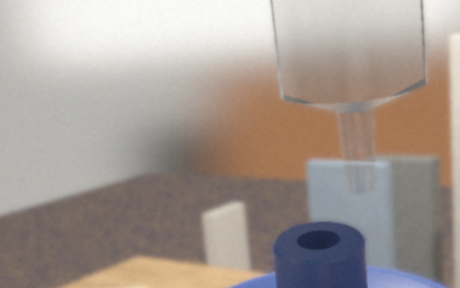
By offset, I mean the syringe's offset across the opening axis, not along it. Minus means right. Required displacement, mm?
6.5 mm

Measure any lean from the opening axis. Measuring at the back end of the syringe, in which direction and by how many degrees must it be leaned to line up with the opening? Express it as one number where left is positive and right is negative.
-2°

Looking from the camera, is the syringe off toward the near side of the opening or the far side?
Far side

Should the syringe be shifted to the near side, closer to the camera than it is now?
Yes

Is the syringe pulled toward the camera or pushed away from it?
pushed

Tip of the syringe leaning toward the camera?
Yes

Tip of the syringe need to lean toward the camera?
No

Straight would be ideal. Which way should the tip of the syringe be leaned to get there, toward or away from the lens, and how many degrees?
Away from the lens, 6°
